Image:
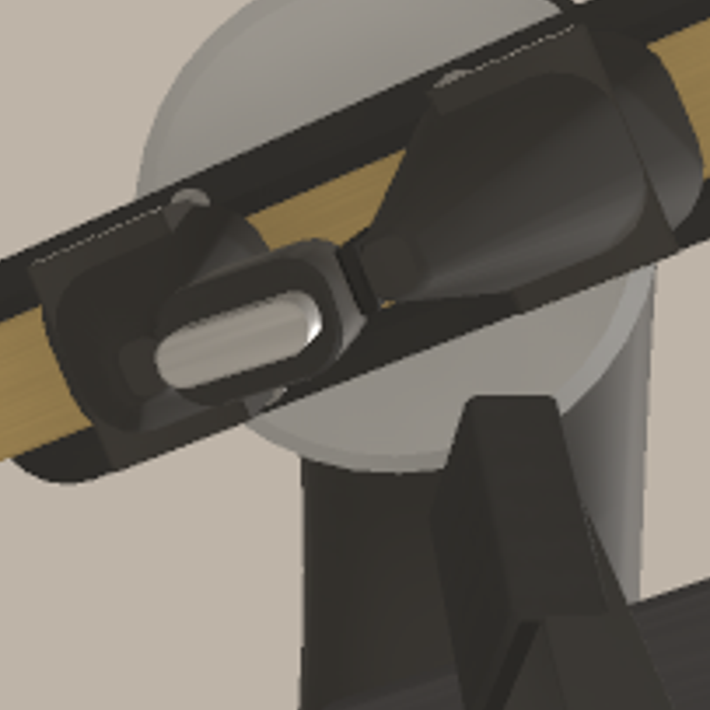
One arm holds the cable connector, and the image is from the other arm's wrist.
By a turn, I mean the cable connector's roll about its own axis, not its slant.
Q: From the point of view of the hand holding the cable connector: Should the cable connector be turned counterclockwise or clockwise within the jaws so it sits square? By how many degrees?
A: 5 degrees clockwise

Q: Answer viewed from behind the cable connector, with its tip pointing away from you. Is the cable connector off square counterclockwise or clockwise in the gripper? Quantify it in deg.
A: 5 degrees counterclockwise

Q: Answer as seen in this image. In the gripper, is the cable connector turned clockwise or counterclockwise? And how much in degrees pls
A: 5 degrees clockwise
